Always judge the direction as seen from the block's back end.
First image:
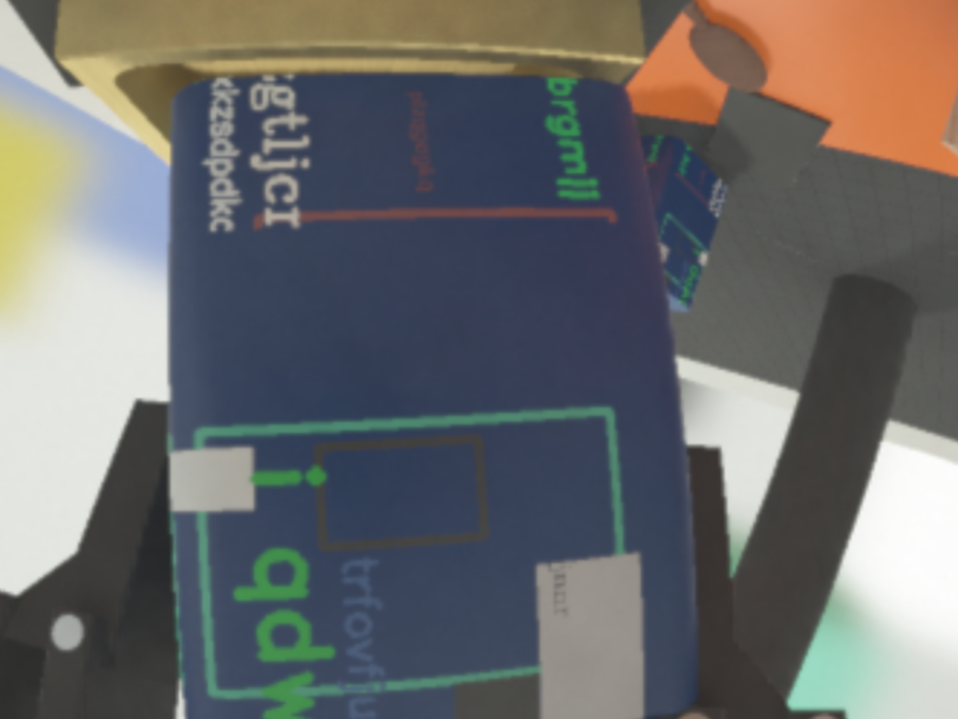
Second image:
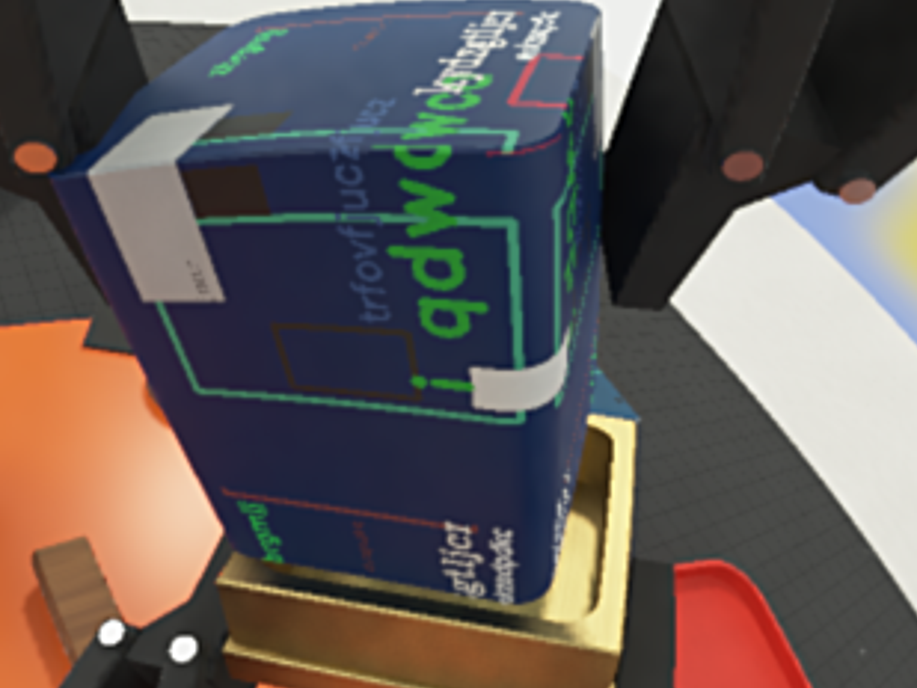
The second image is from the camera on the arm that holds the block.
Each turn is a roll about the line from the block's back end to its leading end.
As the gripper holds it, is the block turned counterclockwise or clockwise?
Clockwise
